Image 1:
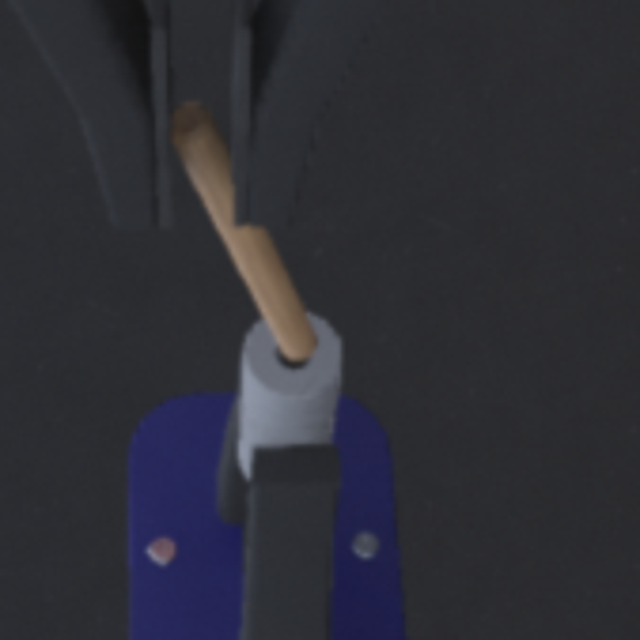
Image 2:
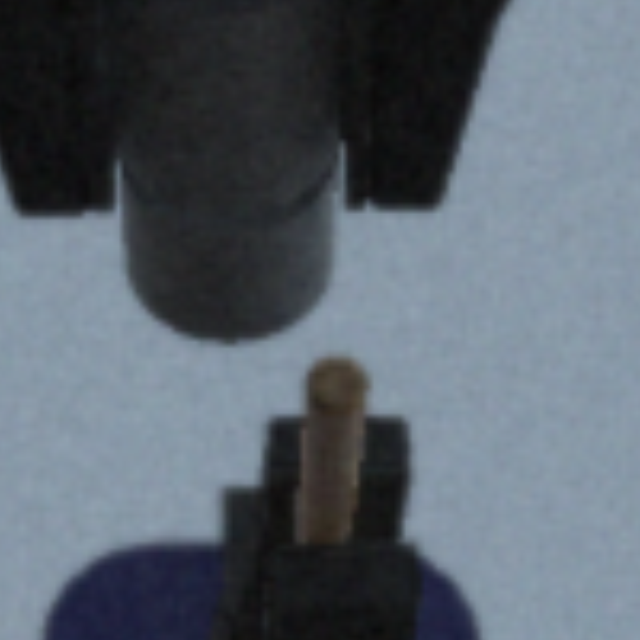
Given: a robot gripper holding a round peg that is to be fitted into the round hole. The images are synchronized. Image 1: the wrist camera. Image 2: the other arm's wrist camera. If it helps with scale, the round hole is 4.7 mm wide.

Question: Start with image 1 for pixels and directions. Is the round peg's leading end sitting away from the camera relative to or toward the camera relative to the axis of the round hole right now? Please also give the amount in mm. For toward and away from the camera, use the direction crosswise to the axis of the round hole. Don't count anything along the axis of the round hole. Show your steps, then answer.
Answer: Image 1: leading end at (300, 345), round hole at (293, 353)
Image 2: leading end at (337, 383), round hole at (229, 257)
Let g be the gap along the axis, d the offset away from image 1's camera, and s the offset to the right in image 1
s ≈ 0.7 mm
In image 1 it looks 1.0 mm out along the axis: 0.45 g + 0.89 d = 1.0
In image 2 it looks 6.9 mm across the axis (right is positive): -0.99 d + 0.14 s = 6.9
Solving: g = 15.8 mm, d = -6.9 mm
=> 6.9 mm toward
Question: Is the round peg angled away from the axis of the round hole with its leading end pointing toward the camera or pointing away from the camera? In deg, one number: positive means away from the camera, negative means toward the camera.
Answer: 3
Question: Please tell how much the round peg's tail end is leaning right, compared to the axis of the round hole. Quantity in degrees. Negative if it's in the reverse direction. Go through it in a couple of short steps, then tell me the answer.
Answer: Leading end at (300, 345)
30 mm back along its center line: (237, 219)
If it were straight, that would be at (315, 211)
The difference has a component of 76.1 px left
At about 9.95 px/mm, that's 76.1 / 9.95 = 7.6 mm
Its tail end leans asin(7.6 / 30) = 15° that way, so its leading end points right
=> -15
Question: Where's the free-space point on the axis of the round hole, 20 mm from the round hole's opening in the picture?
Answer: (301, 276)
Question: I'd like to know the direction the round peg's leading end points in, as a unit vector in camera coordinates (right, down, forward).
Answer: [0.23, 0.44, 0.87]
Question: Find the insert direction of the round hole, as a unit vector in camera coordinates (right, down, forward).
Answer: [-0.03, 0.46, 0.89]
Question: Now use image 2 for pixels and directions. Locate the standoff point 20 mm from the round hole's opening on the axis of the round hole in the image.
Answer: (232, 419)
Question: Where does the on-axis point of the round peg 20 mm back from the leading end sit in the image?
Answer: (330, 455)
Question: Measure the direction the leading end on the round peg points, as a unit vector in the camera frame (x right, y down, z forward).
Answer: [0.00, -0.26, -0.96]
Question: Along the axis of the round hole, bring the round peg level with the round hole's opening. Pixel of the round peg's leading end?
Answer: (343, 252)
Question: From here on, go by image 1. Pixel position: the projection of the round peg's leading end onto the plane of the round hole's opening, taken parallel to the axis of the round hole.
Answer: (294, 402)
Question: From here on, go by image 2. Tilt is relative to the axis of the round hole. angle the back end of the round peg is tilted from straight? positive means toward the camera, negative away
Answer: -15°
